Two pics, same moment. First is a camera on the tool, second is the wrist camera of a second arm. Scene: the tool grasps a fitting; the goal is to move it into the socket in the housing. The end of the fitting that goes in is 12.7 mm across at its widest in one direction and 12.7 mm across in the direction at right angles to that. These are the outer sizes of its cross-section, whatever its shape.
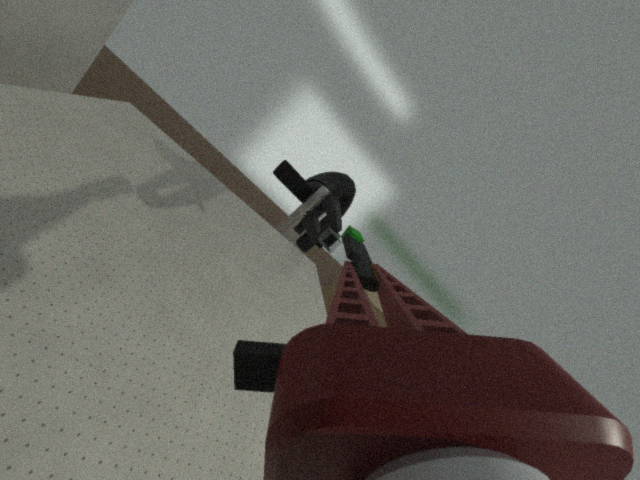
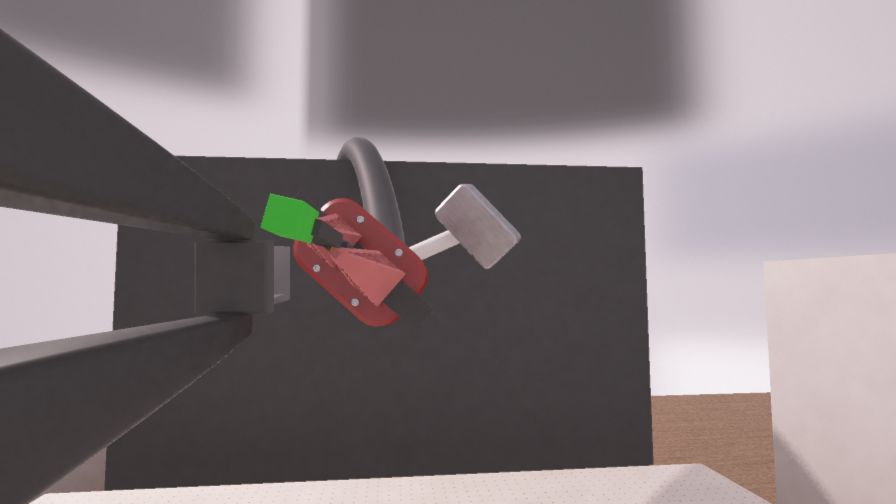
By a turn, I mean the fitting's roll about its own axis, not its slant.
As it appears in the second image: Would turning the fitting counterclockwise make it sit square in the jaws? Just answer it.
No
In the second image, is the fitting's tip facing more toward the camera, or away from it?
Toward
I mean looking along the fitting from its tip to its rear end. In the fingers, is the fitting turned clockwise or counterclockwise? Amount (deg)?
28° counterclockwise
